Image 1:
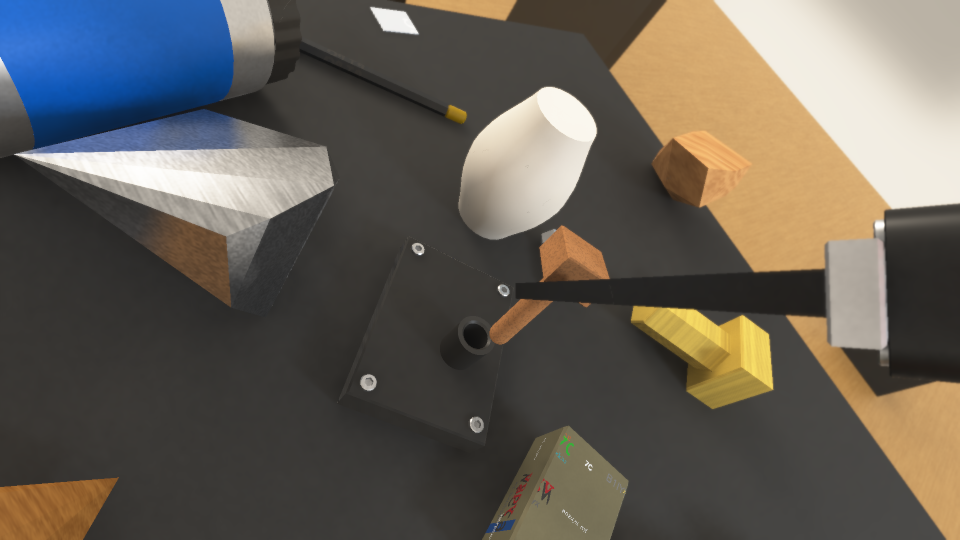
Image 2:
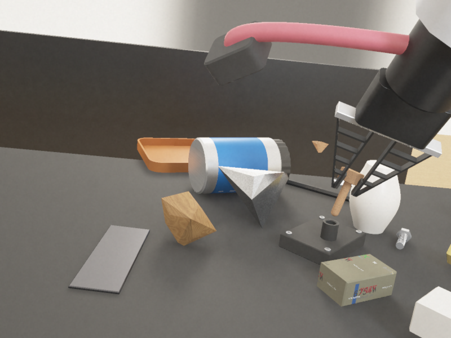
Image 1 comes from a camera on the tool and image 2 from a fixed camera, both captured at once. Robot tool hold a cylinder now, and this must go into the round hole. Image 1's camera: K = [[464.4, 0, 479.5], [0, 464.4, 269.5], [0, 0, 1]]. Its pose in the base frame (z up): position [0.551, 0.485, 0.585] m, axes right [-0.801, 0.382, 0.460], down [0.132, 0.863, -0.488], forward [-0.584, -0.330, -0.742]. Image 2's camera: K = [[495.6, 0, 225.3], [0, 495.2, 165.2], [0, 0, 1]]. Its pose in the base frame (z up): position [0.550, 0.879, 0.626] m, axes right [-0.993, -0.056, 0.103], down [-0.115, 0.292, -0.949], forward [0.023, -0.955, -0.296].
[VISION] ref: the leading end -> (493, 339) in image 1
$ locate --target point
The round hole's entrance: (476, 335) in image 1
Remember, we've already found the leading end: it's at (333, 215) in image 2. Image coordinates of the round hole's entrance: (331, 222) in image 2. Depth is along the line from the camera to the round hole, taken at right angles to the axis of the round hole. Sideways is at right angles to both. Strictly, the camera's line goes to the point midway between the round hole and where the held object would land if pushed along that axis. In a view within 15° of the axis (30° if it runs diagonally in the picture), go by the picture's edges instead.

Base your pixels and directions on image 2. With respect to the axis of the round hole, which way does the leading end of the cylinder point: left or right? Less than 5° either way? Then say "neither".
left

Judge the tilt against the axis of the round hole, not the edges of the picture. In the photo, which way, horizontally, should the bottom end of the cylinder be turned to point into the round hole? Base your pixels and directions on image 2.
Right

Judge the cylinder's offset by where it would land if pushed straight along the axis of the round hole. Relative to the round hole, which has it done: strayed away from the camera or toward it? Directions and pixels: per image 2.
toward

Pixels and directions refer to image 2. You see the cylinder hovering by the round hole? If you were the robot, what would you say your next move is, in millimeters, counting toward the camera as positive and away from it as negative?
-5.0 mm

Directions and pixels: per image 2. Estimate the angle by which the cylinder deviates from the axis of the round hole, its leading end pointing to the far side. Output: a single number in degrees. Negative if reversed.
-12
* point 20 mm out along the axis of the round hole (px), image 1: (504, 311)
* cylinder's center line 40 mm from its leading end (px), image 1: (575, 264)
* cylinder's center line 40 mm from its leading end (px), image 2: (351, 175)
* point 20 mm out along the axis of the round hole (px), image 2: (334, 202)
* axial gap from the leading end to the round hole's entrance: 8.4 mm
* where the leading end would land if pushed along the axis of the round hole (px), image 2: (331, 224)
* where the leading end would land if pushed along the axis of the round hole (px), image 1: (482, 348)

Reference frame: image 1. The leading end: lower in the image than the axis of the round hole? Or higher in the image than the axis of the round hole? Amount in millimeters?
lower, 4.8 mm

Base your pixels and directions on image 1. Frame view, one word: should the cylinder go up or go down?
up
